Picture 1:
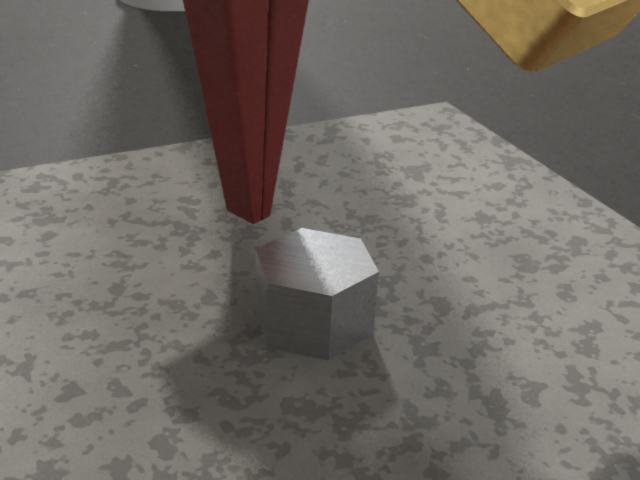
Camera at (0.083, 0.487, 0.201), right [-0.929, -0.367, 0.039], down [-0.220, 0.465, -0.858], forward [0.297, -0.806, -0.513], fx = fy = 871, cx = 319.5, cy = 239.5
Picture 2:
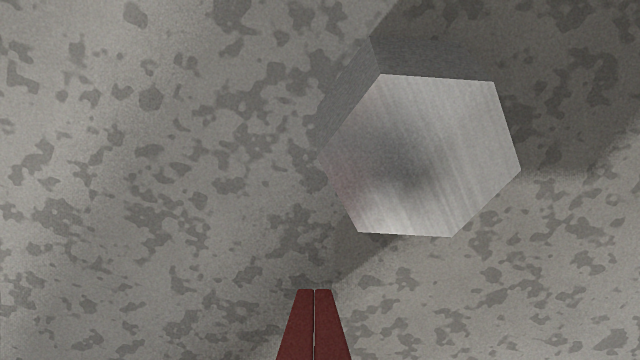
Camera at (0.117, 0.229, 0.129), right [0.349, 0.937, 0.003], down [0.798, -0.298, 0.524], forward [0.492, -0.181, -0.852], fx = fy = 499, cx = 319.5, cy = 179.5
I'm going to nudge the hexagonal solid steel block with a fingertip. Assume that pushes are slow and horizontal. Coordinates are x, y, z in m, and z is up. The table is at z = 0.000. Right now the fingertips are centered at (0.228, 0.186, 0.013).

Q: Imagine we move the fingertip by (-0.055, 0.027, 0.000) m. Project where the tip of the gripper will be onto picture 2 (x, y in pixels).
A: (335, 136)

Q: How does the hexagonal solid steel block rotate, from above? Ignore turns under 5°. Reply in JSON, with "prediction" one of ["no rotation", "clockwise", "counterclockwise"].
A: {"prediction": "clockwise"}

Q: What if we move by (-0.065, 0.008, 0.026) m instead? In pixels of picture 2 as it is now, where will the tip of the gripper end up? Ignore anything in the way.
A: (239, 178)
